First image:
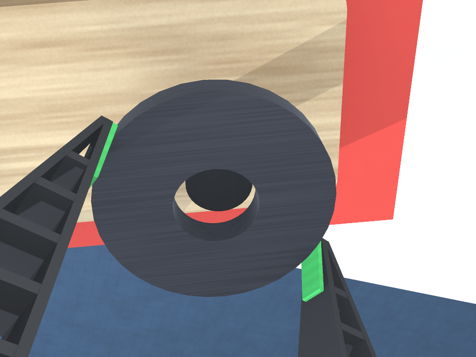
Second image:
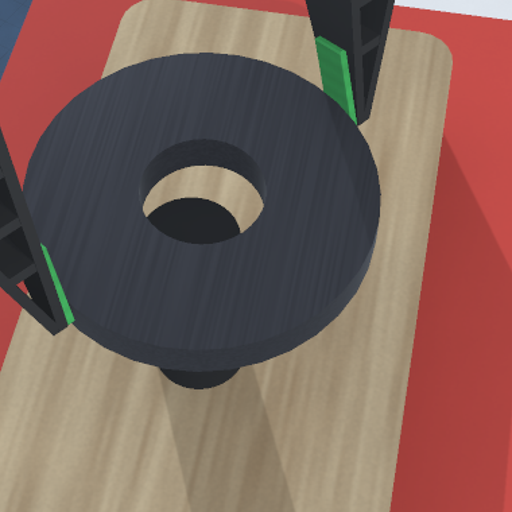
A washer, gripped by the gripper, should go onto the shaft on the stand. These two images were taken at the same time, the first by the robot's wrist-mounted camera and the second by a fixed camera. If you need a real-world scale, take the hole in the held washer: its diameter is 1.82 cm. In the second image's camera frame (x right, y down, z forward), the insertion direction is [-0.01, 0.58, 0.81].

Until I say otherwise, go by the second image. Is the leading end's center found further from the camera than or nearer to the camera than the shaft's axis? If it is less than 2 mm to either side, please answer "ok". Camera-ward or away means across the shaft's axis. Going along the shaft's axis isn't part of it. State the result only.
ok
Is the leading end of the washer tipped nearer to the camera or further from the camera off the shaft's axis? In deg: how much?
2° further
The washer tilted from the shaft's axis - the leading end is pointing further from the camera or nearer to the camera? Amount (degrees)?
2° further
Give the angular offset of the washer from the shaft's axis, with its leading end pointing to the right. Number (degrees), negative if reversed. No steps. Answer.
-2
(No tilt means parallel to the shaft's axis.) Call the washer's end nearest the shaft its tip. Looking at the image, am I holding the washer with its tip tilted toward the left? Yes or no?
Yes
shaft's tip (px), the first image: (219, 184)
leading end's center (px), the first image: (214, 189)
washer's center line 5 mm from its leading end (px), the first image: (215, 202)
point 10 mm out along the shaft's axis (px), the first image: (220, 210)
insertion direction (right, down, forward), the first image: [-0.07, -0.55, 0.84]
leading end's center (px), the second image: (203, 215)
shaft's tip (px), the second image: (189, 239)
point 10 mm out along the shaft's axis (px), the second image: (185, 200)
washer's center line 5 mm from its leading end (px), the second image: (202, 196)
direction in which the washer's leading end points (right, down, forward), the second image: [-0.04, 0.55, 0.83]
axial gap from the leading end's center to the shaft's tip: 5.3 mm
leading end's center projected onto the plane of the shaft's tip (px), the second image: (205, 236)
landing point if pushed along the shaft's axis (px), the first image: (214, 176)
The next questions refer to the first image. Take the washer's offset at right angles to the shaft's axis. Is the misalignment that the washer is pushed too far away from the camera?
No
